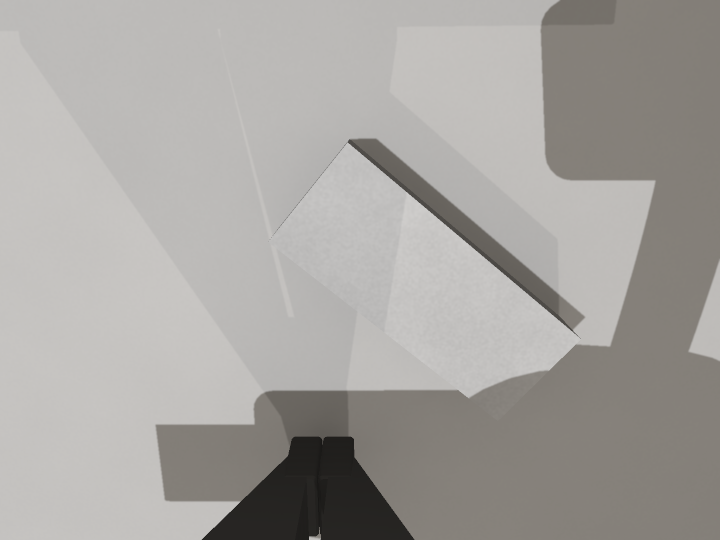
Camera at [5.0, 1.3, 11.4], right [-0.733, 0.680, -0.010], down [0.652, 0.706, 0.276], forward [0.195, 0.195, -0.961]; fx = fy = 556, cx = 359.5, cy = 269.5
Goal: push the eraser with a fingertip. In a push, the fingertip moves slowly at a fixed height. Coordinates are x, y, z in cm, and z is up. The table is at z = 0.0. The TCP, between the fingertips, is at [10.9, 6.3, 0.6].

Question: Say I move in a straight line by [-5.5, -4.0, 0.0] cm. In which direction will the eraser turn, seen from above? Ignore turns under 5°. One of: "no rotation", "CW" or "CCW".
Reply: CW

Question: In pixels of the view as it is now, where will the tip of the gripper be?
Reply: [384, 164]

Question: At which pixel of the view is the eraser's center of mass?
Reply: [424, 281]

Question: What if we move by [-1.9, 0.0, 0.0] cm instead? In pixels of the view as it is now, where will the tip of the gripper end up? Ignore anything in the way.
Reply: [386, 412]

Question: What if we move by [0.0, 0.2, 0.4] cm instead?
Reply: [329, 482]
